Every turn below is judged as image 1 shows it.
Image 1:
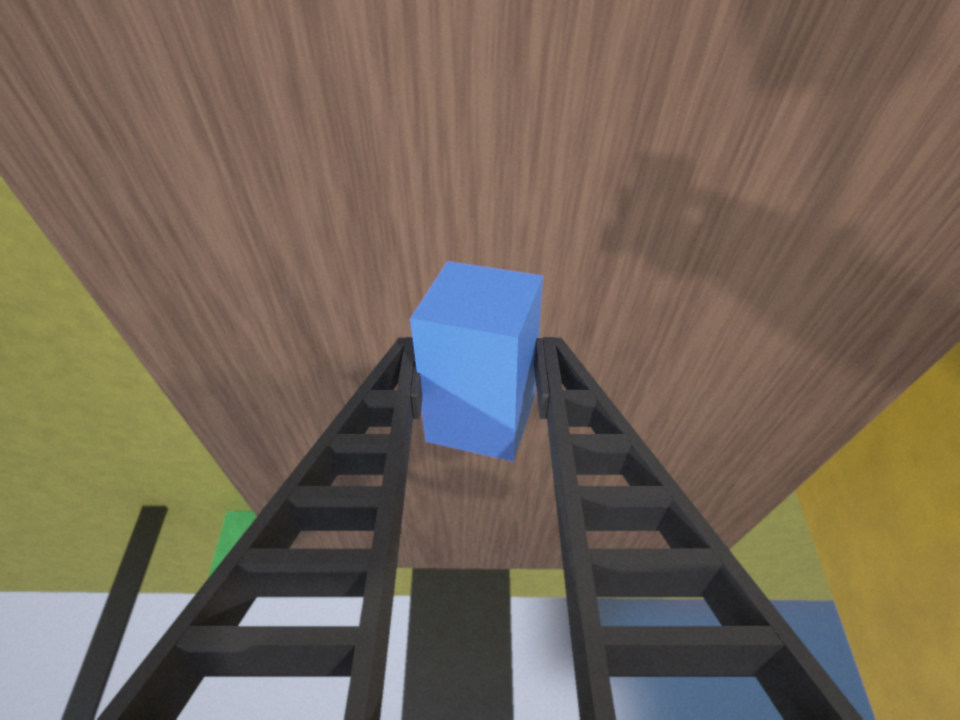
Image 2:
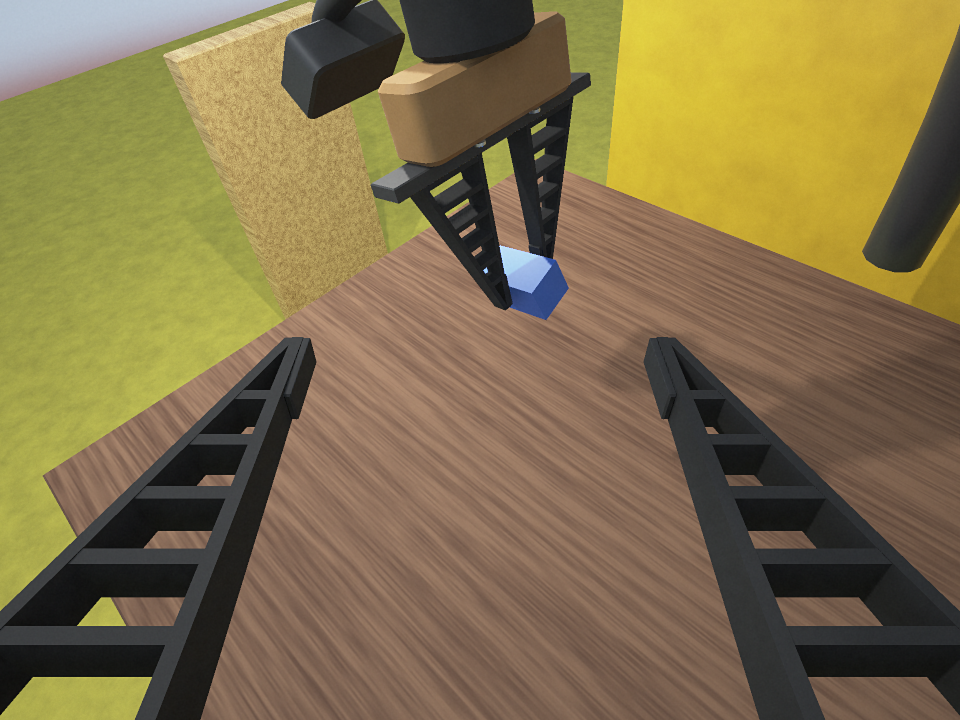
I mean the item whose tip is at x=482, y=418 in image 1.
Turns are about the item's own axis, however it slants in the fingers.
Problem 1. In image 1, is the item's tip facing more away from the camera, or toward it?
away
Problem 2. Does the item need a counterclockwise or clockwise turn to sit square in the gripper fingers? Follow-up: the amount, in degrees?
counterclockwise, 17 degrees
